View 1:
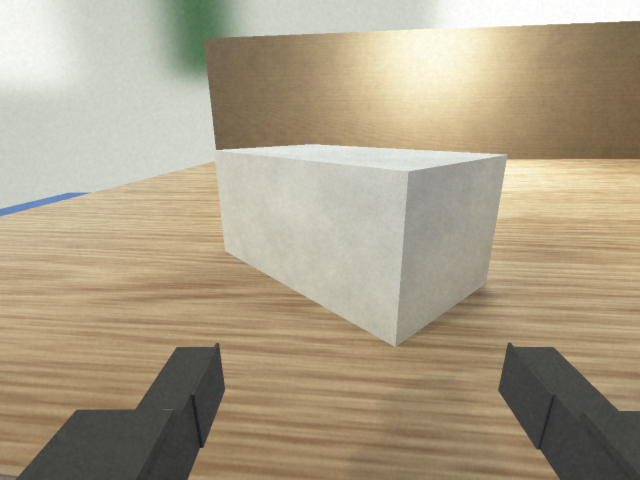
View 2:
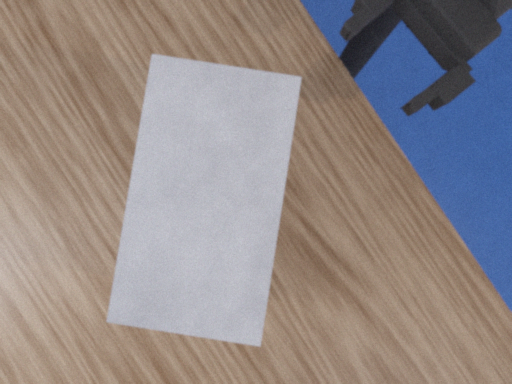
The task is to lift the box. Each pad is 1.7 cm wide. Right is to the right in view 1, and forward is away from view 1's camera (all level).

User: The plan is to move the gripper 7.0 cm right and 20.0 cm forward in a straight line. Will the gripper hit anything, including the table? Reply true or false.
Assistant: true
